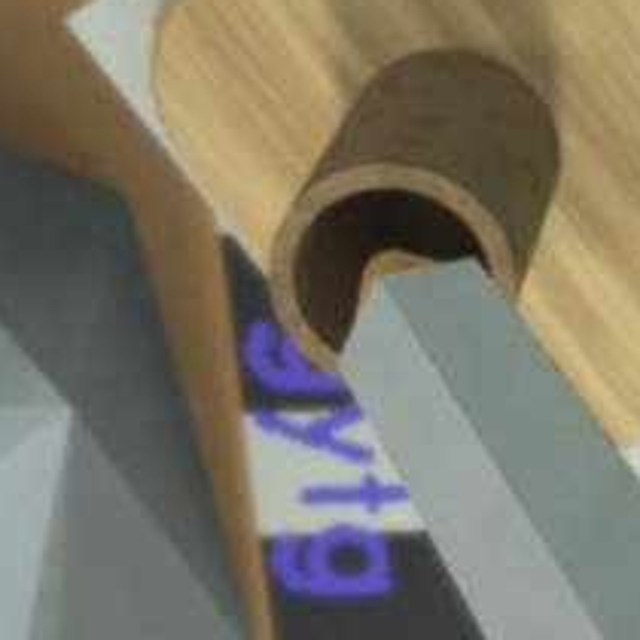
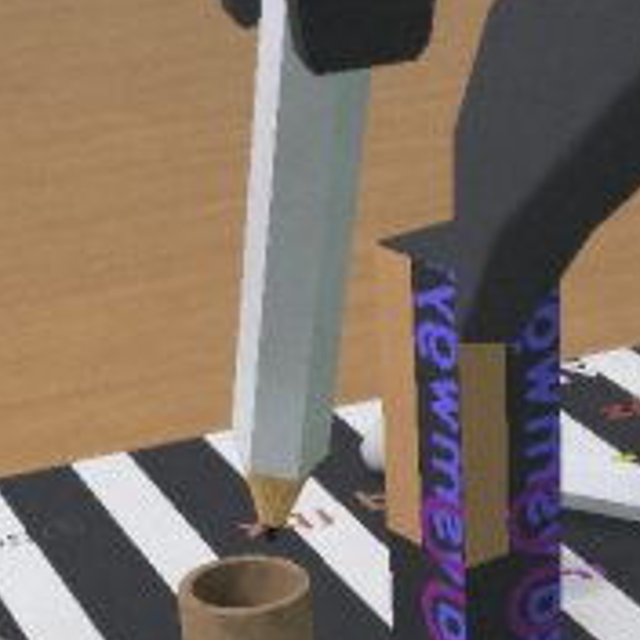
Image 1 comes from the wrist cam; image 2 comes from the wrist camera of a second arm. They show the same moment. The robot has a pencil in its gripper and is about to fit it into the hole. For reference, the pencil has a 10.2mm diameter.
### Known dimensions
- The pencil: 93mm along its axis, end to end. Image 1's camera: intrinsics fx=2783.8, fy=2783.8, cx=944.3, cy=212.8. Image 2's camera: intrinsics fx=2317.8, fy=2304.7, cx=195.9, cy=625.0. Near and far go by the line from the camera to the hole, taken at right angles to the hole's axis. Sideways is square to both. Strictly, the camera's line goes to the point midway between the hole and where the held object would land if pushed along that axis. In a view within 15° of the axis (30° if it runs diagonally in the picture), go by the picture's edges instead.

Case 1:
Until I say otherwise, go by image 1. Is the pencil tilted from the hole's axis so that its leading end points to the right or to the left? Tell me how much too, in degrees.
Left, 20 deg

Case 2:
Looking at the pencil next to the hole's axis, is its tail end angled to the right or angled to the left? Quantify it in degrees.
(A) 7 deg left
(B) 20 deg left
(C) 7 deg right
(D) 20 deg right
D

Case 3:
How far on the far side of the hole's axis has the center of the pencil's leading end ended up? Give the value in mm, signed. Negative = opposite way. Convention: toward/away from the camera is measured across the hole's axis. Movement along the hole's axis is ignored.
-3.2

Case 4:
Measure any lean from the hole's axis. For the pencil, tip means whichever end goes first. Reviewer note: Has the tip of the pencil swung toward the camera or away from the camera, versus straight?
The tip has swung 11° away from the camera.

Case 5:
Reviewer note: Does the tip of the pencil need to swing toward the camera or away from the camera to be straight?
The tip needs to swing 11° toward the camera.

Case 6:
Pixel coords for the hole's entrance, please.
(392, 281)

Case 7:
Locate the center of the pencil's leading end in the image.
(378, 256)

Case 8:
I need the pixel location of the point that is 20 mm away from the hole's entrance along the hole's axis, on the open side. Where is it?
(325, 424)

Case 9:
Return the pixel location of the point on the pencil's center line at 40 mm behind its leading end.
(570, 558)

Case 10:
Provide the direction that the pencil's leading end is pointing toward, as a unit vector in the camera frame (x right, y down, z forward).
[-0.39, -0.32, 0.86]

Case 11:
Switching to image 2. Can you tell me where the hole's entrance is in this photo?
(243, 584)

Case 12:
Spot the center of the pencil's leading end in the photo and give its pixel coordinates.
(271, 538)

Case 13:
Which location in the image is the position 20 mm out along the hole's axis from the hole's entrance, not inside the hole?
(230, 415)

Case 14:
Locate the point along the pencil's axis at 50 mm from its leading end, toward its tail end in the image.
(305, 168)

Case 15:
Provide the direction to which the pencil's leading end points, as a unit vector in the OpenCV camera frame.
[-0.04, 0.66, 0.75]

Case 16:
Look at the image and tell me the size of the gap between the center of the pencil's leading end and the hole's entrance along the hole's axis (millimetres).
4.9 mm

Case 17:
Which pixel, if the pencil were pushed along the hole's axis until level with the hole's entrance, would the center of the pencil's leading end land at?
(274, 578)

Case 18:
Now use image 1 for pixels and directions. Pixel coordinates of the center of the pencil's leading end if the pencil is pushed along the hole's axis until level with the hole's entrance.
(393, 226)
